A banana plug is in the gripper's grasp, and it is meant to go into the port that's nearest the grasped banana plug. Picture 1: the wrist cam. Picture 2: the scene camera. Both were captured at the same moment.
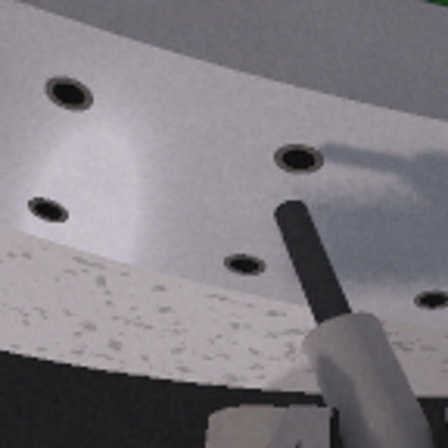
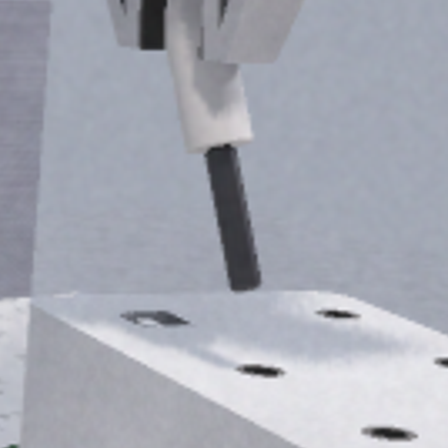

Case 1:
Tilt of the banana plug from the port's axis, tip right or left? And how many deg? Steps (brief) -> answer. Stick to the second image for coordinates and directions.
Tip at (247, 290)
30 mm back along its center line: (201, 51)
If it were straight, that would be at (268, 45)
The difference has a component of 67.8 px left
At about 8.25 px/mm, that's 67.8 / 8.25 = 8.2 mm
Its tail end leans asin(8.2 / 30) = 16° that way, so its tip points right
Final answer: Right, 16°
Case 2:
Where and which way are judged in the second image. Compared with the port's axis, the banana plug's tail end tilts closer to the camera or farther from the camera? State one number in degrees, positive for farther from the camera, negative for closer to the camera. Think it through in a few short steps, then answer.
If it were straight, the banana plug would be seen about 79° from end-on
It's seen about 94° from end-on
Its tail end leans 94 - 79 = 15° farther from the camera, so its tip points closer to the camera
Final answer: +15
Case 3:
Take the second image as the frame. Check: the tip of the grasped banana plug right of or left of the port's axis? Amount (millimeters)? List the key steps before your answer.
Tip at (247, 290), port at (261, 371)
Gap along the axis ≈ 10.6 mm
Pushed straight in, it lands at (239, 375)
Its miss has a component of 21.1 px left
Scale that way ≈ 8.09 px/mm
Offset = 21.1 / 8.09 = 2.6 mm
Final answer: Left, 2.6 mm
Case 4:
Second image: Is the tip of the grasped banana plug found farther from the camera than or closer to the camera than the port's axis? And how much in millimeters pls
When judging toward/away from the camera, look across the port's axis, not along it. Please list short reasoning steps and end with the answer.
The second image: tip at (247, 290), port at (261, 371)
The first image: tip at (288, 207), port at (298, 159)
Let g be the gap along the axis, d the offset away from the second image's camera, and s the offset to the right in the second image
s ≈ -2.6 mm
In the second image it looks 9.6 mm out along the axis: 0.98 g + 0.22 d = 9.6
In the first image it looks -0.7 mm across the axis (right is positive): 0.73 d - 0.68 s = -0.7
Solving: g = 10.6 mm, d = -3.4 mm
Final answer: Closer, 3.4 mm
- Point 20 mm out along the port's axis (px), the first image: (287, 292)
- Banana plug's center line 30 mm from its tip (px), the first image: (383, 428)
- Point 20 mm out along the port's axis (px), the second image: (275, 212)
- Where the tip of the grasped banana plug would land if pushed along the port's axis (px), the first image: (295, 139)
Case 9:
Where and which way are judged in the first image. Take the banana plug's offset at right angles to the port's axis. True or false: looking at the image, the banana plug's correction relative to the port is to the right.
True
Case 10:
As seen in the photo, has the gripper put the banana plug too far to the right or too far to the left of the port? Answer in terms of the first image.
It has put it too far to the left.
